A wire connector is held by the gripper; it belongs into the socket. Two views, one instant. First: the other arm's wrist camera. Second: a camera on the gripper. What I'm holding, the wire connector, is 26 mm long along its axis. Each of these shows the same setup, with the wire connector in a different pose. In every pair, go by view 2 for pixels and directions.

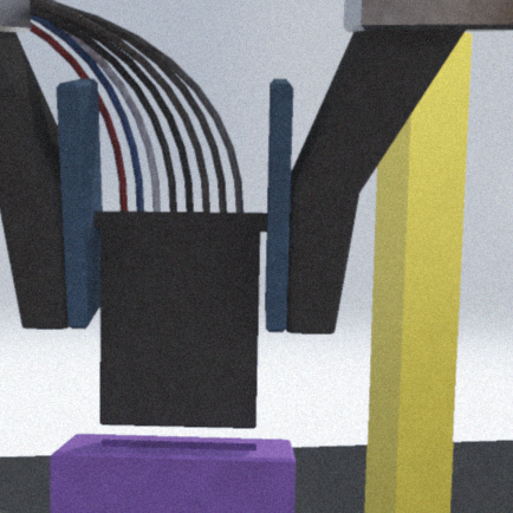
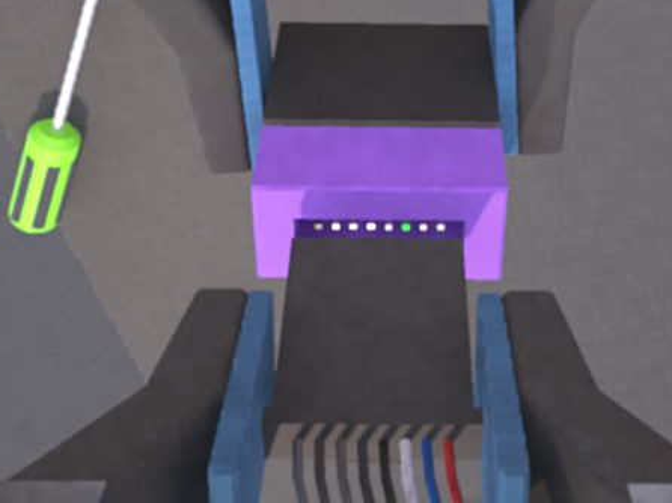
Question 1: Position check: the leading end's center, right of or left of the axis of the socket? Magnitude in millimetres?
left, 0.2 mm
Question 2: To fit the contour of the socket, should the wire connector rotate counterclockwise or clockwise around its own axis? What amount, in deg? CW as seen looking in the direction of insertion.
0.0°
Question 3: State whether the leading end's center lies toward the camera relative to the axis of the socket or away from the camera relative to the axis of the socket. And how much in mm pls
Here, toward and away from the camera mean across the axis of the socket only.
away, 0.1 mm

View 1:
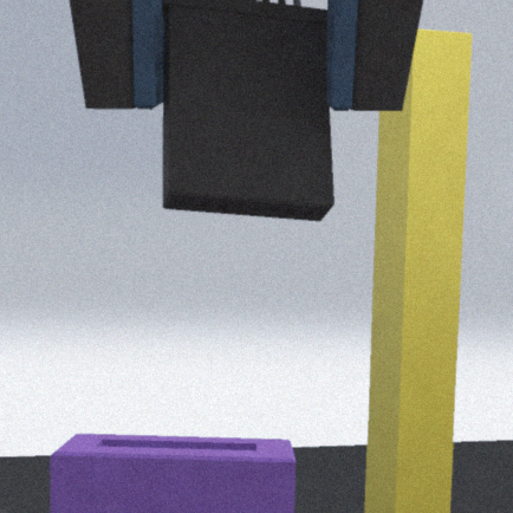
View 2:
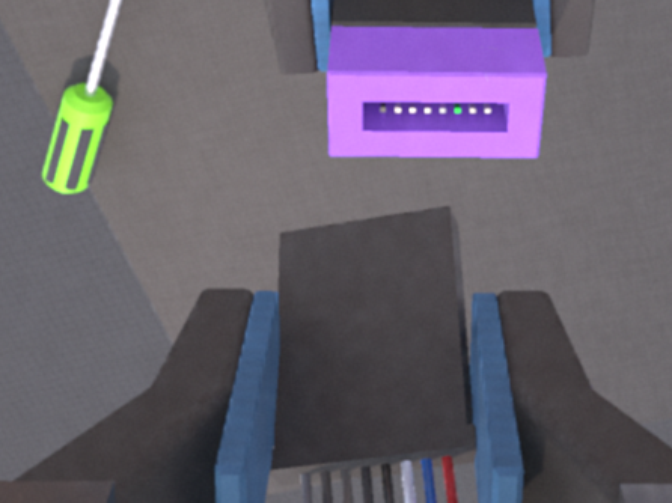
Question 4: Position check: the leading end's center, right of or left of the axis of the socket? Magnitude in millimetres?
left, 8.0 mm
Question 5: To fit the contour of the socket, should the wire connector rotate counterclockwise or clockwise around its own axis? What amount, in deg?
clockwise, 15.0°
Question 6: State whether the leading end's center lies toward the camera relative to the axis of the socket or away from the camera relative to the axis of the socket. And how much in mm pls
toward, 6.1 mm

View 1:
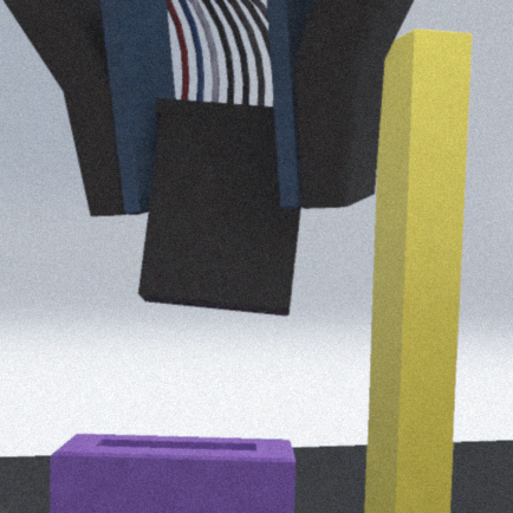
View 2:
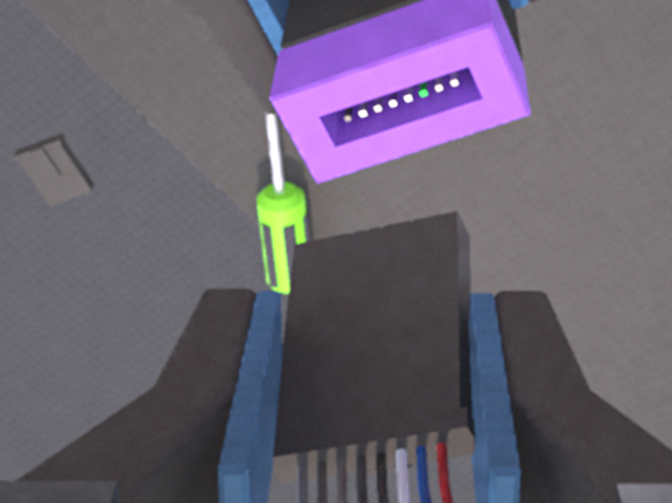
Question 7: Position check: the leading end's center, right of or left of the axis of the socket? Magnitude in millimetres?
left, 1.6 mm
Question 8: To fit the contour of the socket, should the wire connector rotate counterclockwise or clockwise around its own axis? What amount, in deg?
counterclockwise, 3.0°
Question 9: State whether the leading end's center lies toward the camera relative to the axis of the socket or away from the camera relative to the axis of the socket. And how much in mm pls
away, 6.0 mm

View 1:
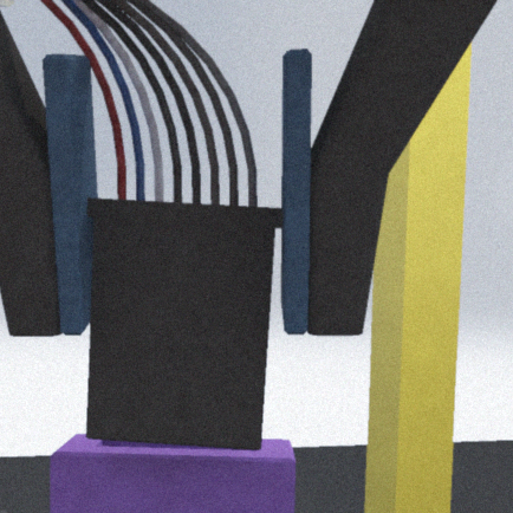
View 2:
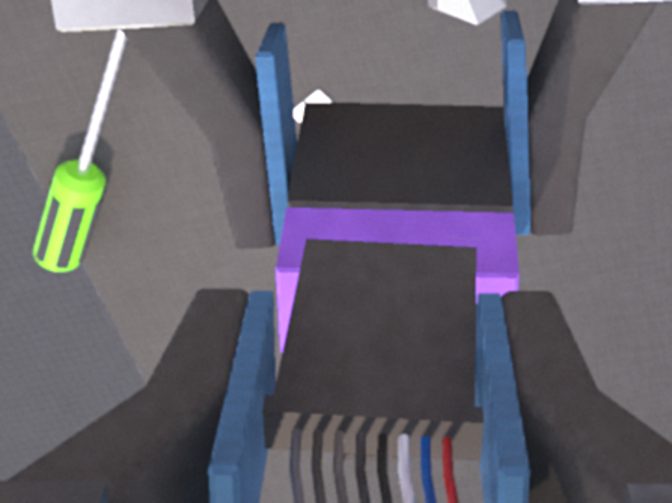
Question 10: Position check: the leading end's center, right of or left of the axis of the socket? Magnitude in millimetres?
left, 0.9 mm
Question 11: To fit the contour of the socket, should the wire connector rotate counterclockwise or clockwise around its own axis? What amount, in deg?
0.0°
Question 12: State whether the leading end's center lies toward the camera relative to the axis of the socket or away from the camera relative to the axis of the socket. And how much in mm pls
toward, 11.6 mm
